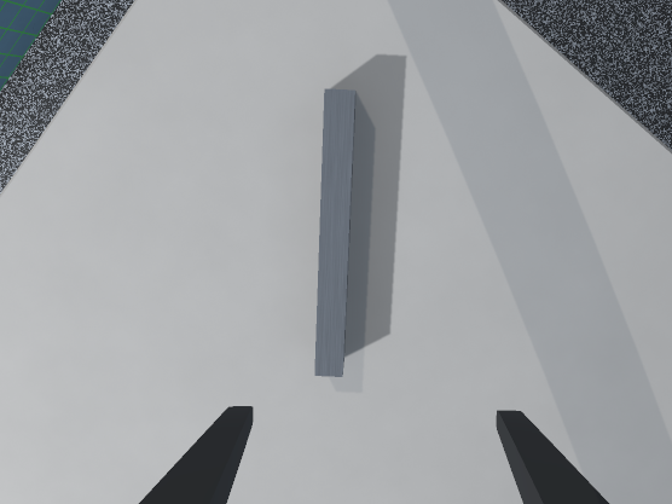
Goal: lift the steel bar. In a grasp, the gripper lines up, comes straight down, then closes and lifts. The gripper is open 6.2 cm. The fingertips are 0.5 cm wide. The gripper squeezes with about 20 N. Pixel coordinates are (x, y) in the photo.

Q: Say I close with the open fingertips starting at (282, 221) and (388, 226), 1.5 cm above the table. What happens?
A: It's held firmly, and lifts cleanly.
